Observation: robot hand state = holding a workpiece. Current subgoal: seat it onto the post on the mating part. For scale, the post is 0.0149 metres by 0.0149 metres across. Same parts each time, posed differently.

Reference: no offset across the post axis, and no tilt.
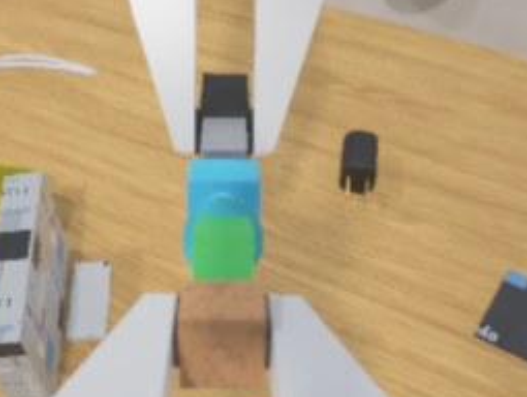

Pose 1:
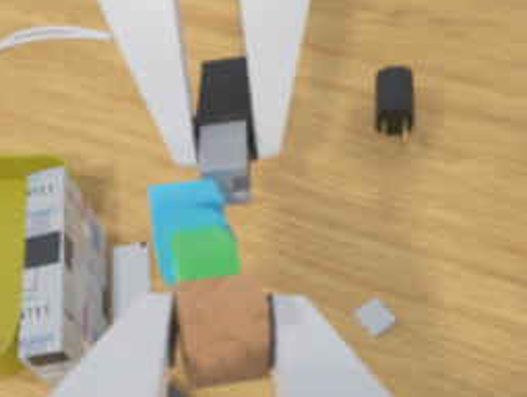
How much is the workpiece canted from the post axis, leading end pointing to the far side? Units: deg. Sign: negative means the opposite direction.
+15
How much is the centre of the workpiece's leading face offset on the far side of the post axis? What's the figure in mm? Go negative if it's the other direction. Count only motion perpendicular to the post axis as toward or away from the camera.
+7.3
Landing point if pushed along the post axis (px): (185, 205)

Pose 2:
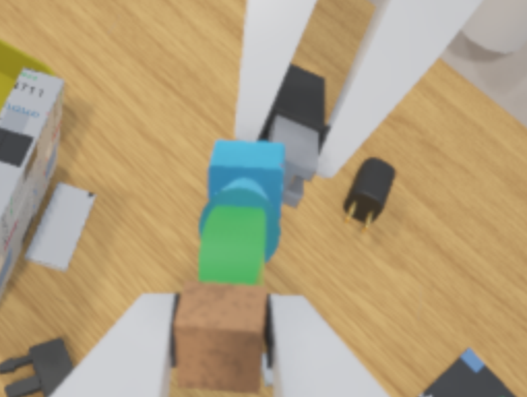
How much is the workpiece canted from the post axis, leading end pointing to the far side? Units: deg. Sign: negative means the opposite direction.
-3
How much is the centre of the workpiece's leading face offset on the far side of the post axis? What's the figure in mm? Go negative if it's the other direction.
-1.9
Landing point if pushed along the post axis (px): (249, 170)

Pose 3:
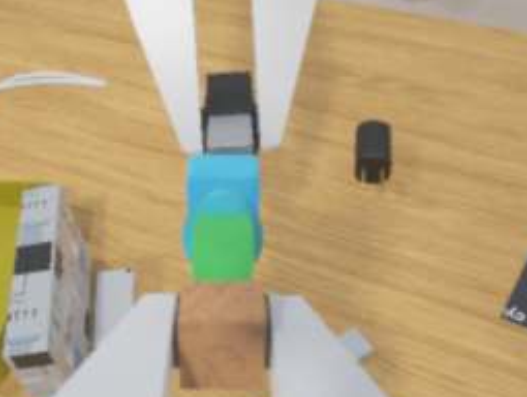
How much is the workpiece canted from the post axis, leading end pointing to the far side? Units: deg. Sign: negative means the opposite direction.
-2
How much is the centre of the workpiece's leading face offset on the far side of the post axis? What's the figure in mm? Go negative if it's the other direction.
-1.5
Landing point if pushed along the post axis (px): (223, 161)

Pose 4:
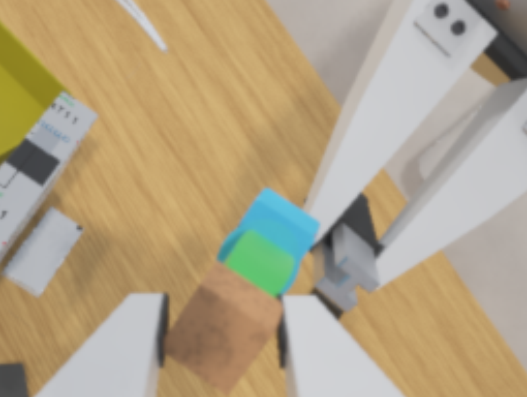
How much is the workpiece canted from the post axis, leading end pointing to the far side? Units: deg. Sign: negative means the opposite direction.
+7
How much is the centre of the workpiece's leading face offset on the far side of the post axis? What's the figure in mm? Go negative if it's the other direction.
-20.9
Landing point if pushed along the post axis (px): (275, 228)

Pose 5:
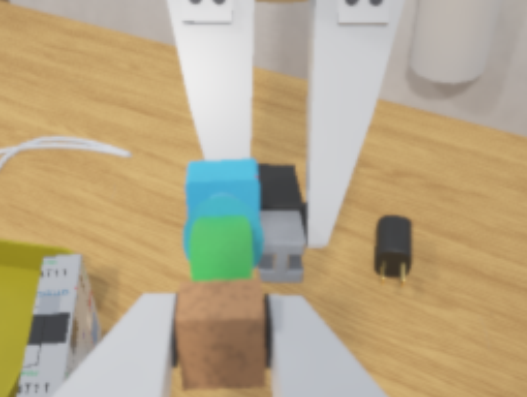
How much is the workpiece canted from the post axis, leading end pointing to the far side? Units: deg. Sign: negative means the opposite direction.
-6
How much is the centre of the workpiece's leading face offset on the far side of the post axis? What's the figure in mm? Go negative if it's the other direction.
-26.4
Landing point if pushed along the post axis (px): (224, 187)

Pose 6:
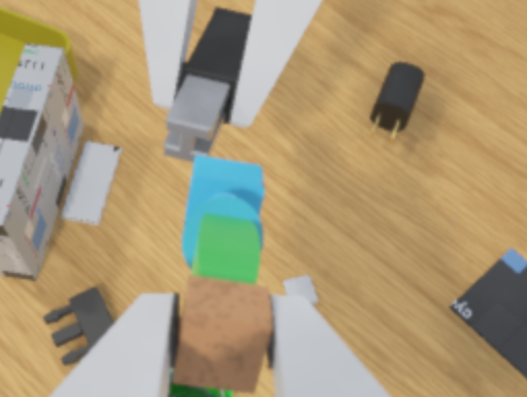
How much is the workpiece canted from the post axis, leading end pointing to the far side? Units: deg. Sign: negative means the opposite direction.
+16
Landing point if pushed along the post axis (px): (234, 159)

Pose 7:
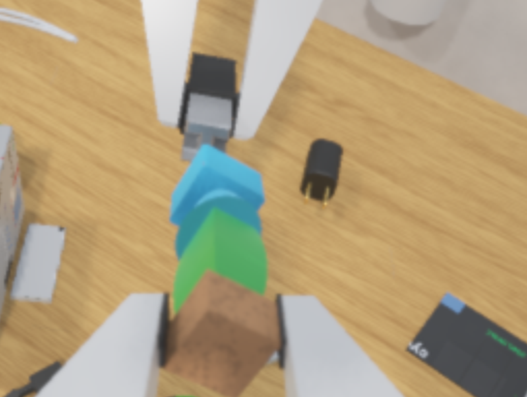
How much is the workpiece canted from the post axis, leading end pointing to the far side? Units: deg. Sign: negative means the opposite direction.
-1
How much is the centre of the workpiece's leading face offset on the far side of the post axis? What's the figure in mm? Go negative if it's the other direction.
+3.2
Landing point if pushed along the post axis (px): (217, 154)
